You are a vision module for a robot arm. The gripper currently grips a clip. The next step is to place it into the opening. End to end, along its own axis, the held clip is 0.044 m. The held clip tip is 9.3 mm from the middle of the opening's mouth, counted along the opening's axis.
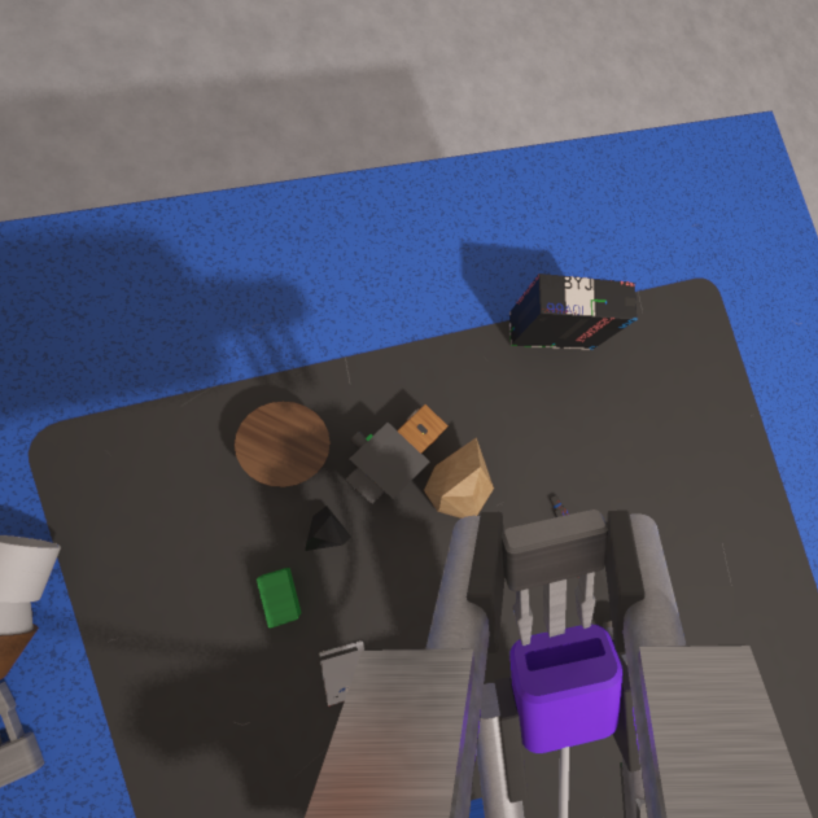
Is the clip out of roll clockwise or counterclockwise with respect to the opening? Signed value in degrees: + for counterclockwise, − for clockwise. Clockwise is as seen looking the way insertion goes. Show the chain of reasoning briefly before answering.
Across its tip, its midline runs from [519, 636] to [587, 618]
Matched to the opening, that would run from [519, 634] to [588, 620]
So it's rolled about 5° counterclockwise
=> 5

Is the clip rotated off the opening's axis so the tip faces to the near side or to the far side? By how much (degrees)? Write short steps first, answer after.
Tip at [553, 627]
30 mm back along its center line: [554, 563]
If it were straight, that would be at [553, 557]
The difference has a component of 5.4 px to the near side
At about 2.48 px/mm, that's 5.4 / 2.48 = 2.2 mm
Its rear end leans asin(2.2 / 30) = 4° that way, so its tip points to the far side
=> Far side, 4 deg

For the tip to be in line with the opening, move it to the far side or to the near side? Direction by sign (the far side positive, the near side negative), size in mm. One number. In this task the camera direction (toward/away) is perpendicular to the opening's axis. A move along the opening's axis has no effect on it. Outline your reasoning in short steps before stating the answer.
Tip at [553, 627], opening at [565, 653]
Gap along the axis ≈ 9.3 mm
Pushed straight in, it lands at [554, 646]
Its miss has a component of 7.5 px to the far side
Scale that way ≈ 2.64 px/mm
Offset = 7.5 / 2.64 = 2.8 mm
=> -2.8

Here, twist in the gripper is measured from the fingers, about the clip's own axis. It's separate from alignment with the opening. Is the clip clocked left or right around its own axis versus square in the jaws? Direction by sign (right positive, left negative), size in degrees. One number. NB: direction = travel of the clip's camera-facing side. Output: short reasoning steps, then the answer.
Across its tip, its midline runs from [519, 636] to [587, 618]
Square in the fingers, that would run from [518, 627] to [589, 627]
So it's rolled about 18° right
=> 18
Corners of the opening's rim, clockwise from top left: [523, 652], [600, 636], [606, 655], [528, 672]
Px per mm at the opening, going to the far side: 2.7
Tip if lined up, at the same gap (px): [565, 634]
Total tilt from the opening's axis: 4 deg
